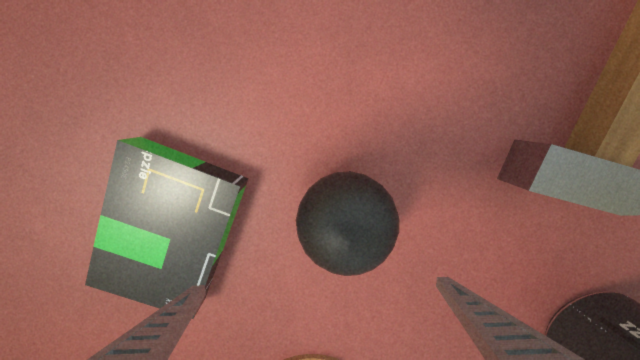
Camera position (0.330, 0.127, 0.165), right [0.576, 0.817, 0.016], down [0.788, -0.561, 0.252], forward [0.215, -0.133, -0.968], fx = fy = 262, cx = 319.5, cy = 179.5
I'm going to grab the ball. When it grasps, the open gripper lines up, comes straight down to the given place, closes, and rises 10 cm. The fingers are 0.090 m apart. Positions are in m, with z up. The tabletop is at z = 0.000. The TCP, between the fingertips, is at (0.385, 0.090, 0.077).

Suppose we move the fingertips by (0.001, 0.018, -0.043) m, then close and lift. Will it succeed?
Yes.

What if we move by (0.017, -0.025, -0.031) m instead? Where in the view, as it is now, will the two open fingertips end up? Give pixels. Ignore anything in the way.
(214, 297) and (383, 291)

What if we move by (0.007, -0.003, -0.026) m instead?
(232, 267) and (414, 261)

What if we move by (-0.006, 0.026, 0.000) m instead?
(246, 243) and (488, 235)

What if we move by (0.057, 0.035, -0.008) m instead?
(357, 327) and (556, 320)
